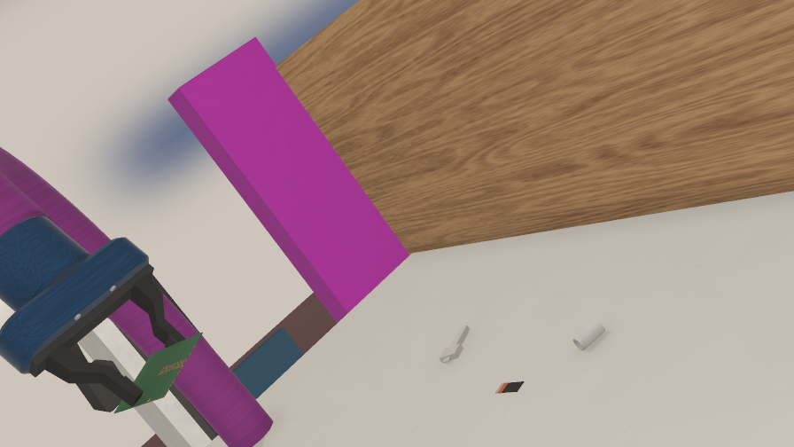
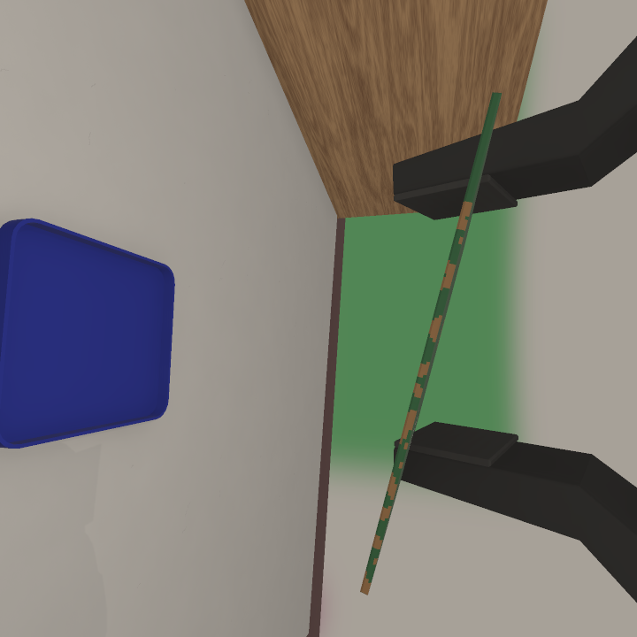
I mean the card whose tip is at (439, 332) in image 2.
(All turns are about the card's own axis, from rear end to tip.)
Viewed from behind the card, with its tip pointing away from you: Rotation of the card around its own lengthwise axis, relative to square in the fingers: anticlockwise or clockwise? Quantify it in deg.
15° clockwise
